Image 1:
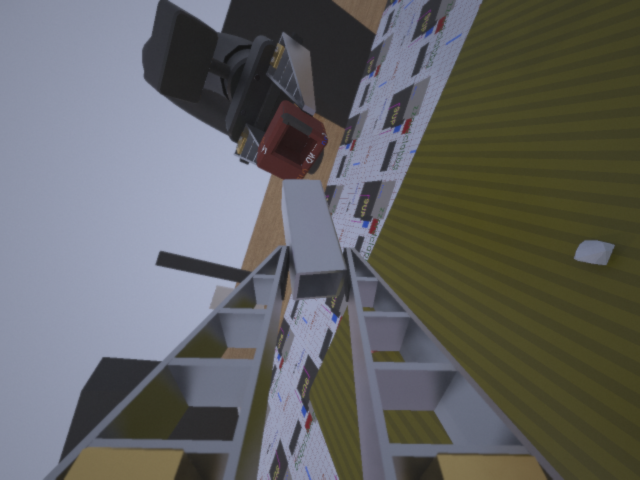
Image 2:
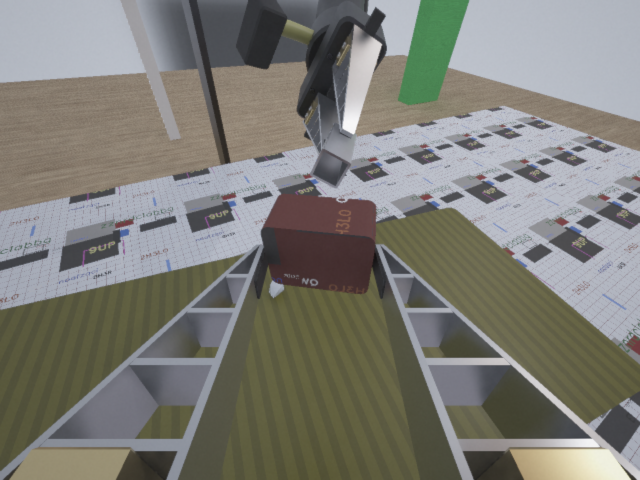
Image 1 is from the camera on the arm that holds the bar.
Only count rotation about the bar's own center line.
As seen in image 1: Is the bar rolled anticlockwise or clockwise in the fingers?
Clockwise
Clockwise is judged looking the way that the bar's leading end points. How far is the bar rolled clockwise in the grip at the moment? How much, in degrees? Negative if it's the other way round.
7
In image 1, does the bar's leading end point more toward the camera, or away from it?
Away
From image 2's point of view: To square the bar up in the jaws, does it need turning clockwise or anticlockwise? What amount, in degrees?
7° clockwise
